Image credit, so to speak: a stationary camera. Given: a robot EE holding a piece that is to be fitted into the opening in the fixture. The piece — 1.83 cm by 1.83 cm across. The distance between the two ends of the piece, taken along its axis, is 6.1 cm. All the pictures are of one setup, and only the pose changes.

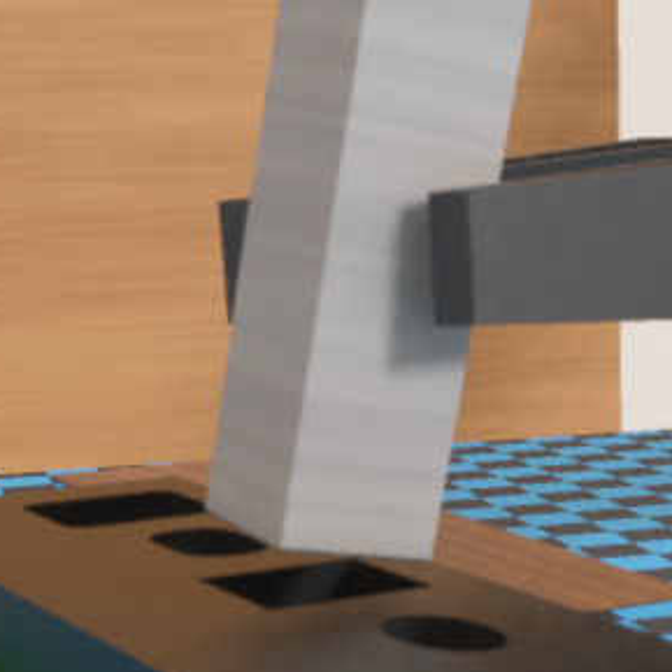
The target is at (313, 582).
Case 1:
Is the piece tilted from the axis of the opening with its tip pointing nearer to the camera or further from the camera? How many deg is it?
1° nearer

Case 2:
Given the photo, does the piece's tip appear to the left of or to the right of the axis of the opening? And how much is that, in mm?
1 mm right

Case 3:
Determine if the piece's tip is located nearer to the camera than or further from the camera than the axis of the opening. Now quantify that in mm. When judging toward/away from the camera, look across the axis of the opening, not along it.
2 mm nearer

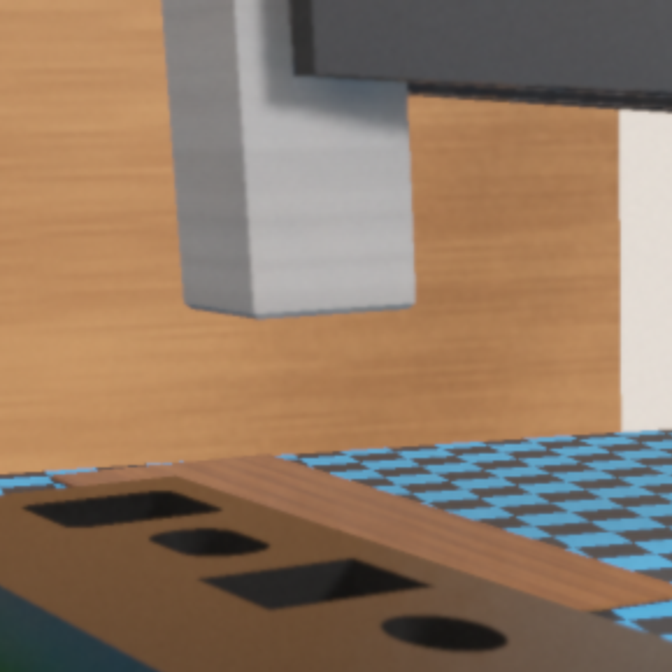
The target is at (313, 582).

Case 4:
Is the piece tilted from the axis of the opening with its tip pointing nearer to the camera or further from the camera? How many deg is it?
0°

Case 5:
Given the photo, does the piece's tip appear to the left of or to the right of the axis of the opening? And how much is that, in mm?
0 mm

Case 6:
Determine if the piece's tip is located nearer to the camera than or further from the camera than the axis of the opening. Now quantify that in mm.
0 mm

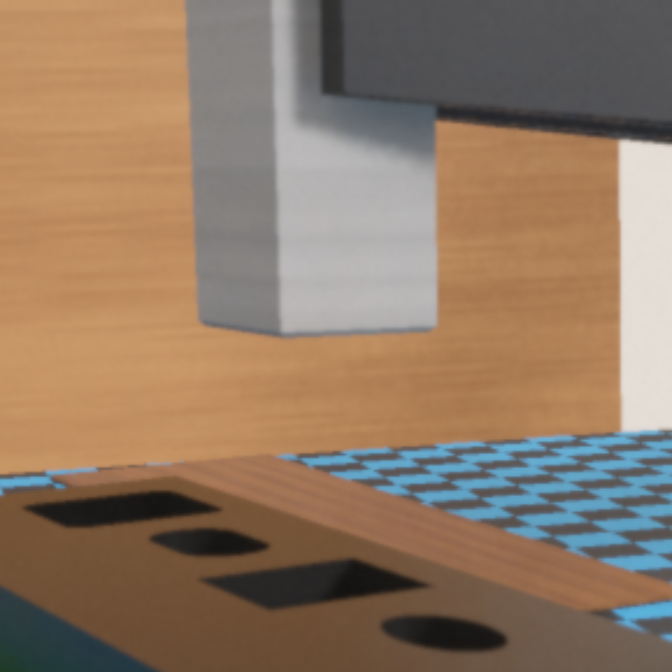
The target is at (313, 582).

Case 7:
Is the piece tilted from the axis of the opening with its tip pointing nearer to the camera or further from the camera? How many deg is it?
1° nearer

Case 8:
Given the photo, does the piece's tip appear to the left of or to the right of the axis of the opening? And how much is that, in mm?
2 mm right

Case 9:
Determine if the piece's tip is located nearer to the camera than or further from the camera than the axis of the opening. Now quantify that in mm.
2 mm nearer

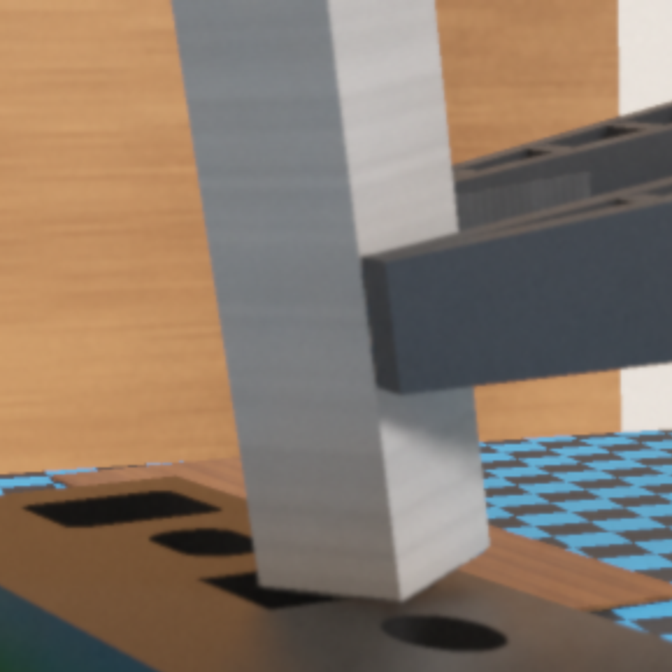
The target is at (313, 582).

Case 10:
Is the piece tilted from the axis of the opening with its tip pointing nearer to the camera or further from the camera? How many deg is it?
6° further

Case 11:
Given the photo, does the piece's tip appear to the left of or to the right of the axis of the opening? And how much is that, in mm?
7 mm right

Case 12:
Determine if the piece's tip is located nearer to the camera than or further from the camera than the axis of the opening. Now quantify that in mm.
1 mm nearer

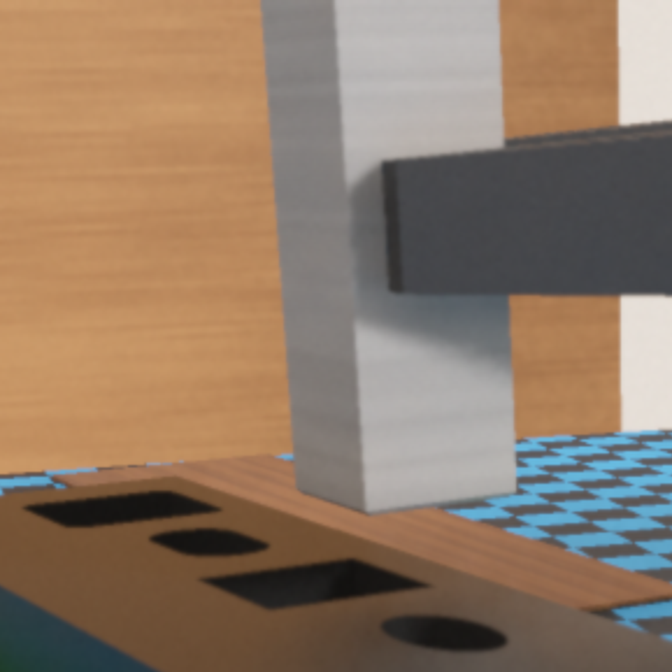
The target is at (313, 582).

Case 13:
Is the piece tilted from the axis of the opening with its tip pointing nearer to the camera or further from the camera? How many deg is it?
0°

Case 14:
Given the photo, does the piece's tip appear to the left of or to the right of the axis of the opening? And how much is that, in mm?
11 mm right

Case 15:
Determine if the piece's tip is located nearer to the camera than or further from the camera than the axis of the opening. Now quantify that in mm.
4 mm further

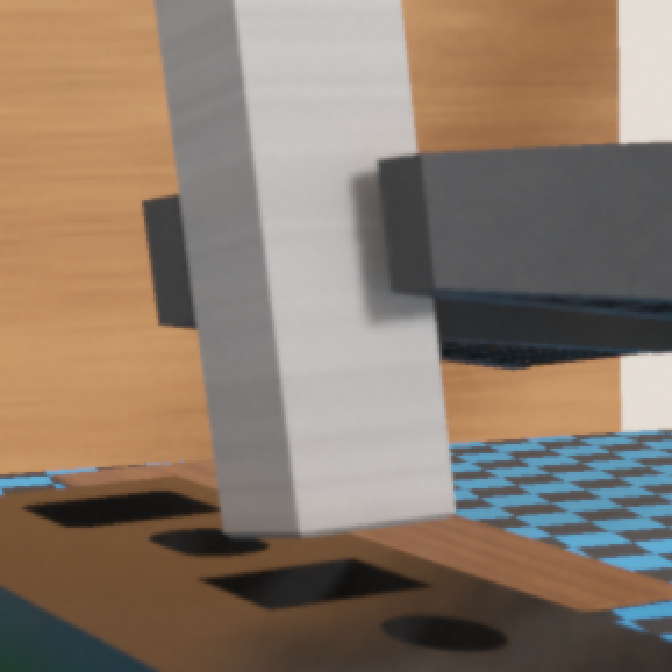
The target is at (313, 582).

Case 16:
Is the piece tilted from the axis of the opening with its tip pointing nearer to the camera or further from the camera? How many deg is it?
7° nearer

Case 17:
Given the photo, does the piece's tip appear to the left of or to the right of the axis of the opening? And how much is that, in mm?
3 mm right

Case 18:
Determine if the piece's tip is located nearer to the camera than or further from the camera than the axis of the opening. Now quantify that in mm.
7 mm nearer

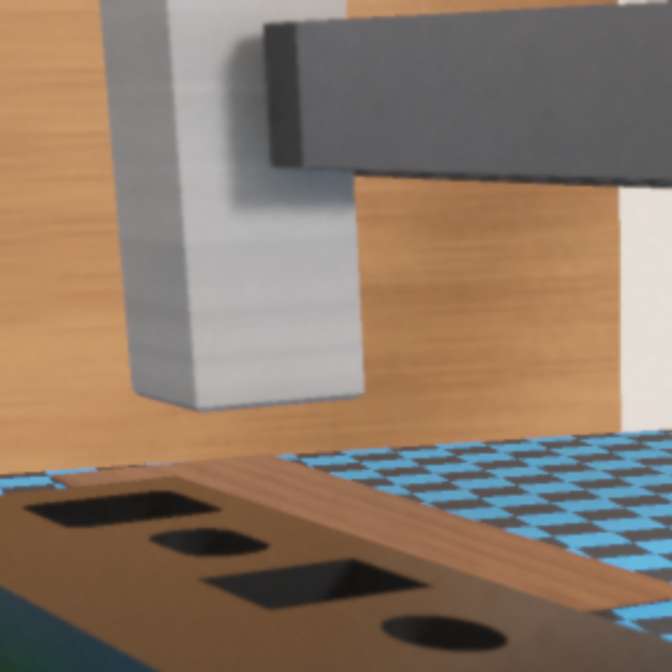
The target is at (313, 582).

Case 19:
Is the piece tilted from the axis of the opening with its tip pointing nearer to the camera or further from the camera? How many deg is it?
0°

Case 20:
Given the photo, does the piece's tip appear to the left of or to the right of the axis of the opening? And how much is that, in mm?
6 mm left

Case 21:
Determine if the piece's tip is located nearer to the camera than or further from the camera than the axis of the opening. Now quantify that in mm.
5 mm nearer

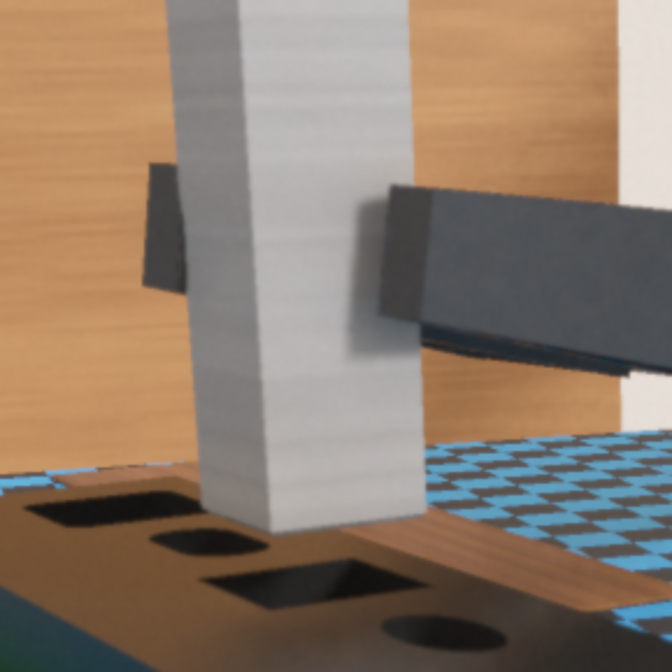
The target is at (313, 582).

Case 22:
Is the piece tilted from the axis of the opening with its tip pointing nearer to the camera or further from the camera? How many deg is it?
0°

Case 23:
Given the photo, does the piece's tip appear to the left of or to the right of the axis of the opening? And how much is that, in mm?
0 mm

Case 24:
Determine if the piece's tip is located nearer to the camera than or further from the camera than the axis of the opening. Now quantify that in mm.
1 mm further
